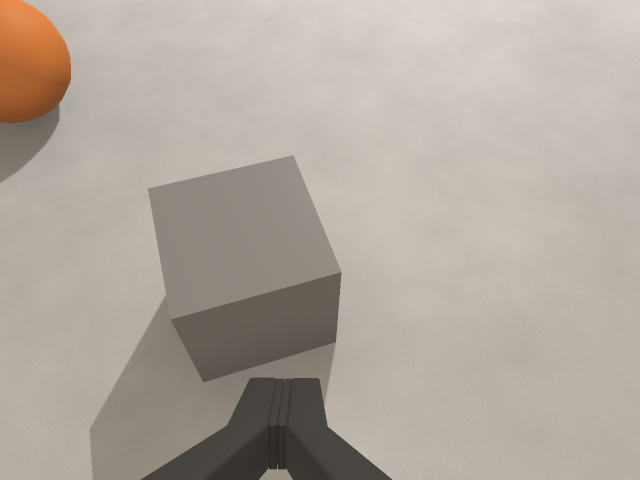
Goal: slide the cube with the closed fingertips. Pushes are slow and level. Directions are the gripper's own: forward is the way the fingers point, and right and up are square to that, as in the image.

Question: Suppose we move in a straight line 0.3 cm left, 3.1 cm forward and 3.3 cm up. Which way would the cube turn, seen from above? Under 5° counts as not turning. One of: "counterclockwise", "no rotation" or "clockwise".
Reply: counterclockwise
